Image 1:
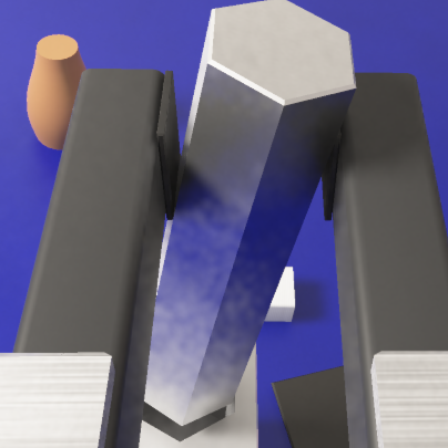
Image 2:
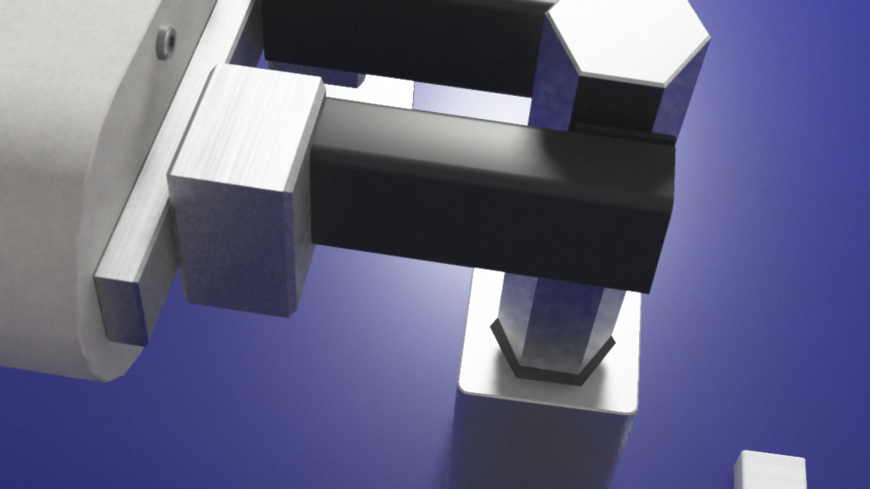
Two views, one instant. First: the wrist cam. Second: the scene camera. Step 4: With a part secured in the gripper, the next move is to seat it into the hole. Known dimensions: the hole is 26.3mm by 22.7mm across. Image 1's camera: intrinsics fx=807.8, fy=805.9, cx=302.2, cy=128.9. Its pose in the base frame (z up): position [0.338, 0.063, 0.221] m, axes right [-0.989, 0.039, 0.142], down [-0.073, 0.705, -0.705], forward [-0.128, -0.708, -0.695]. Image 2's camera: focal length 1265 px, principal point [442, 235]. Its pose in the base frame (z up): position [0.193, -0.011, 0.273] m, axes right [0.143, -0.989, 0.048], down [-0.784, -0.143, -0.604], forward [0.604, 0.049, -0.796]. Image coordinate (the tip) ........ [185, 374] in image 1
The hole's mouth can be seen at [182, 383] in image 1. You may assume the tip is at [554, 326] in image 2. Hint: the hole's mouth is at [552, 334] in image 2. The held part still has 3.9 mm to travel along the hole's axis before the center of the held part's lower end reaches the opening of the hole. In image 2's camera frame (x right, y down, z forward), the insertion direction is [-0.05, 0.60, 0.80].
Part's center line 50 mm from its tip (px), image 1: [227, 233]
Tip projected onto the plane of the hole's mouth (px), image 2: [552, 336]
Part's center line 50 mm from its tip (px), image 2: [587, 190]

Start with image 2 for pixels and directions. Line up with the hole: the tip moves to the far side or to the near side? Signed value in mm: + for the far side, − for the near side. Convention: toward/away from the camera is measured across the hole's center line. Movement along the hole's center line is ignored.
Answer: 0.4
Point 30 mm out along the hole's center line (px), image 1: [188, 307]
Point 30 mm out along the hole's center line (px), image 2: [571, 247]
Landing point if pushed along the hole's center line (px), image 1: [184, 383]

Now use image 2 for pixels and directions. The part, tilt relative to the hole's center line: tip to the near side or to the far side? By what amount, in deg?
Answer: Far side, 6°

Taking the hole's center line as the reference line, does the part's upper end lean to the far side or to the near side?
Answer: Near side
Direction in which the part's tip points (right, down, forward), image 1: [-0.24, 0.70, 0.68]

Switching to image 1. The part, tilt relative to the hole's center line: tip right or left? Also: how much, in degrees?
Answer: Left, 6°

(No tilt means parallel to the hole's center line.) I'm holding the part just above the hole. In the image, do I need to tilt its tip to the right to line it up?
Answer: Yes
